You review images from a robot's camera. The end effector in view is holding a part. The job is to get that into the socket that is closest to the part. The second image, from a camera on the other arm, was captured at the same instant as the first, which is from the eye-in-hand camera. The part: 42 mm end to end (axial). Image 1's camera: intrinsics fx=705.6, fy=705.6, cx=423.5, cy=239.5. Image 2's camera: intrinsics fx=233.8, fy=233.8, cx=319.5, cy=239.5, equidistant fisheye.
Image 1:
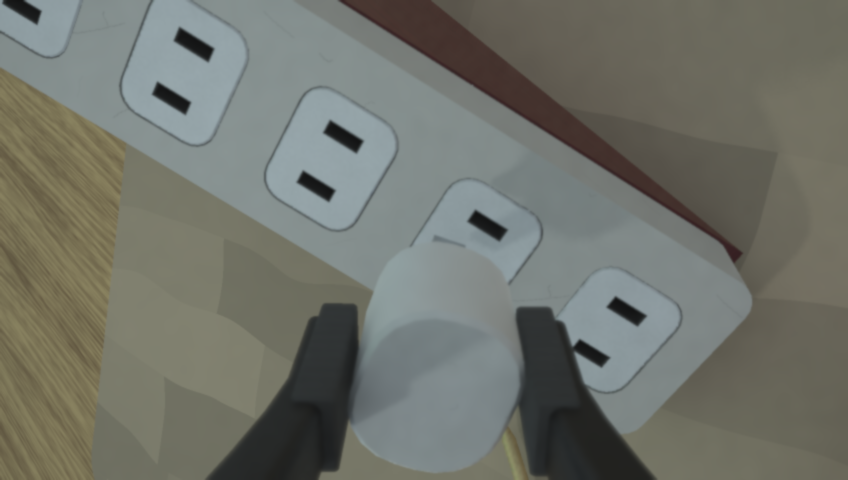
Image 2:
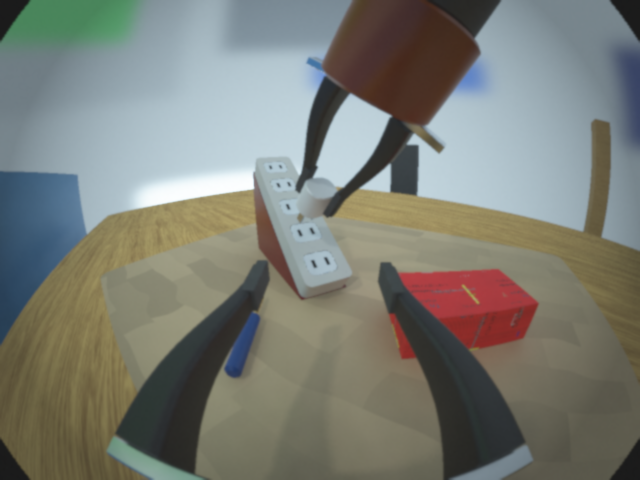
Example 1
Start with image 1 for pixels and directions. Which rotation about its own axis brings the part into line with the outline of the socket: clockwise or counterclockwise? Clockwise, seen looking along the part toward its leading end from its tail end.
clockwise
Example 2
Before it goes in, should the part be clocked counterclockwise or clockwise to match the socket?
clockwise
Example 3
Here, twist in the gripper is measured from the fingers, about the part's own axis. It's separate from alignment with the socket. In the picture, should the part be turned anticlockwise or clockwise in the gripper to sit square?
anticlockwise
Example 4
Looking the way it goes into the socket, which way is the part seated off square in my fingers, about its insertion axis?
Clockwise
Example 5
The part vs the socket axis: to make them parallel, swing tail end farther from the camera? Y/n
yes
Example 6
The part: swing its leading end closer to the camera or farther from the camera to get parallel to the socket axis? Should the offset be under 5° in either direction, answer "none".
none
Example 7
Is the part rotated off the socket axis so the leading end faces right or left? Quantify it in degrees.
left, 7°
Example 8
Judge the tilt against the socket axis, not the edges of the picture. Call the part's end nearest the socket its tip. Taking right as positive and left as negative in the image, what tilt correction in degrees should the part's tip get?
7°
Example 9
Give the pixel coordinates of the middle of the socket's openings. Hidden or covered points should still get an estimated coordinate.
(471, 248)
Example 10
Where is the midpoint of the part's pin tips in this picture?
(437, 270)
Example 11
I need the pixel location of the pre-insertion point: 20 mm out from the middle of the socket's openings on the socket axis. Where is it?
(461, 291)
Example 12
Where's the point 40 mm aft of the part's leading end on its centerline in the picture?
(435, 390)
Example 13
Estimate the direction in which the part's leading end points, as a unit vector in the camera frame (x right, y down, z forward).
[0.02, -0.39, 0.92]
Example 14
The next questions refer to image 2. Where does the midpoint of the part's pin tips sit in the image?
(304, 219)
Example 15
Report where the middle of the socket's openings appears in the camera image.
(306, 231)
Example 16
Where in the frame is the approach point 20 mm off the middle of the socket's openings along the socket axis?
(311, 217)
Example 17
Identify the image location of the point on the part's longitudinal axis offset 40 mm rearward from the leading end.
(321, 189)
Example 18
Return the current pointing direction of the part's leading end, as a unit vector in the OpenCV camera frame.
[-0.36, 0.53, 0.77]
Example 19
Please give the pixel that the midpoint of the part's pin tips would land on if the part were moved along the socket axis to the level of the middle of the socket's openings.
(301, 228)
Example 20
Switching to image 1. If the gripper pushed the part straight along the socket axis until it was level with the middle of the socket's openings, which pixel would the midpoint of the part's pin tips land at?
(445, 245)
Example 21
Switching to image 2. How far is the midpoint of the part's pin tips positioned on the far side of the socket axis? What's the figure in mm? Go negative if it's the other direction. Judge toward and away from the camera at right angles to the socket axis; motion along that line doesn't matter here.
3
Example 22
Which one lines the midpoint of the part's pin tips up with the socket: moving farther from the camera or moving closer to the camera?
closer
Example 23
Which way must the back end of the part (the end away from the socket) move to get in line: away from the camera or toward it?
Away from the camera
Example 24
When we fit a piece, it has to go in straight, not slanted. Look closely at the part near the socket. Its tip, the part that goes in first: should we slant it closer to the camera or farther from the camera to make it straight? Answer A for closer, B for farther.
A
